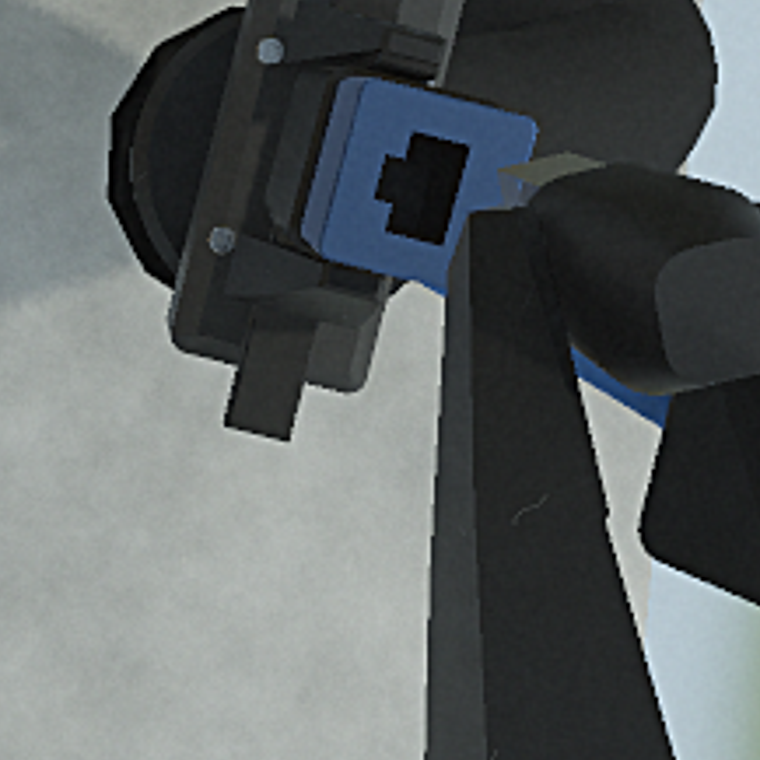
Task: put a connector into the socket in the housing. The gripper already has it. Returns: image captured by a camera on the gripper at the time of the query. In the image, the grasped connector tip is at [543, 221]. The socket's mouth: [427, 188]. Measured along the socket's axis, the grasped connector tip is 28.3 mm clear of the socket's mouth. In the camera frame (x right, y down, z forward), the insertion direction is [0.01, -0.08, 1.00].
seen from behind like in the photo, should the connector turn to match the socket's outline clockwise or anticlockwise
clockwise
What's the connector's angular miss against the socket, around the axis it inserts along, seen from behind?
28 degrees counterclockwise
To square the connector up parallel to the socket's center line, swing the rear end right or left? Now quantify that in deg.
0°
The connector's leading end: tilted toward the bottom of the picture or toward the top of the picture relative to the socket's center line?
Up
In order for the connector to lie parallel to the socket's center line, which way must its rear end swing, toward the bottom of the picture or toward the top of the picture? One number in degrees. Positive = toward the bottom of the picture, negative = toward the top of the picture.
-2
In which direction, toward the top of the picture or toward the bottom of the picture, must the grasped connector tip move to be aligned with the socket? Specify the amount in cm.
Up, 0.05 cm
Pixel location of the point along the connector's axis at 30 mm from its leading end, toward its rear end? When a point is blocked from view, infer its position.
[684, 292]
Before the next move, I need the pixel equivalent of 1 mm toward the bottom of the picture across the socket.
8.8
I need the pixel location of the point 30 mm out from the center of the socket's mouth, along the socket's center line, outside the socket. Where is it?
[501, 219]
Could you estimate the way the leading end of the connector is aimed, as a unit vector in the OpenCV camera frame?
[0.00, -0.12, 0.99]
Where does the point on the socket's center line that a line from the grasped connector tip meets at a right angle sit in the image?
[496, 216]
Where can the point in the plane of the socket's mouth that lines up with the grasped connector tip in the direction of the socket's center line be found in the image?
[465, 192]
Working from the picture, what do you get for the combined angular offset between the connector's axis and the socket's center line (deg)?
2°
